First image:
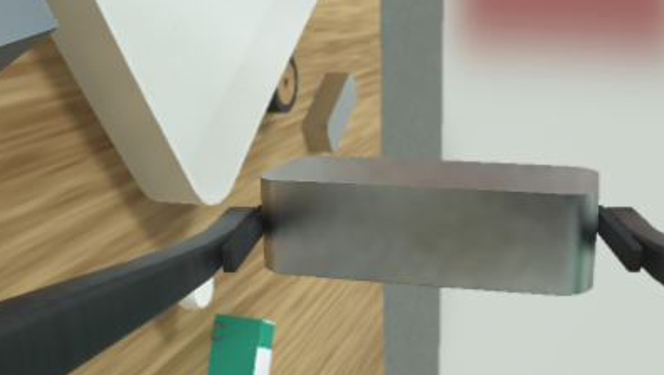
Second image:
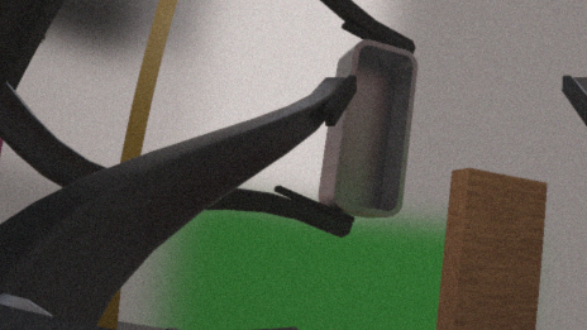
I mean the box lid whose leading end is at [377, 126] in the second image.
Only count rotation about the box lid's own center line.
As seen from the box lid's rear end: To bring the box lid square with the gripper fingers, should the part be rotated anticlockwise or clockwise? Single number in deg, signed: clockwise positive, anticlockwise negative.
-13
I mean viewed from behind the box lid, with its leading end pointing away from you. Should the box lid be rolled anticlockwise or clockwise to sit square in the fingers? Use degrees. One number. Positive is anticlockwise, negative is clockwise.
13
